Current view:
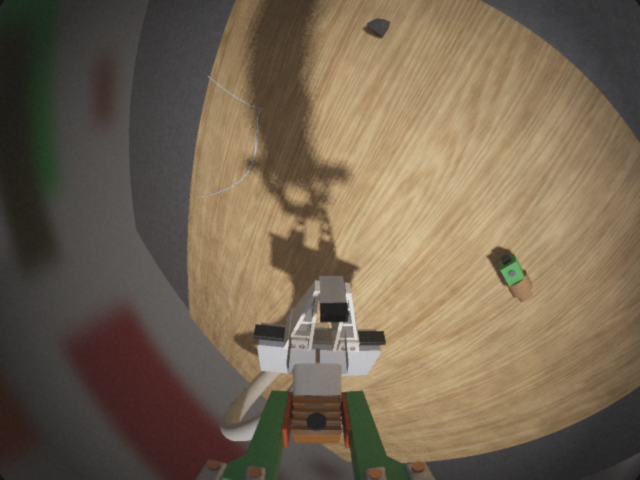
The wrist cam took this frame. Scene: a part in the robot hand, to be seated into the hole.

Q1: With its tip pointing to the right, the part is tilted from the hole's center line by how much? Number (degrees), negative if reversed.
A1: 1

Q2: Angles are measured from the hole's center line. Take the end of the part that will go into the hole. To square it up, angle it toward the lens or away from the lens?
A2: Away from the lens

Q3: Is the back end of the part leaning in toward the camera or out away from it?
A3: away
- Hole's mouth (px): (334, 318)
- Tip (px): (318, 323)
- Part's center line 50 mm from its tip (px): (317, 389)
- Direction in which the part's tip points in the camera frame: [0.00, -0.48, 0.88]
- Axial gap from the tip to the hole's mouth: 2 mm
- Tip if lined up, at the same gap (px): (334, 320)
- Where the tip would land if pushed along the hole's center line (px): (318, 321)
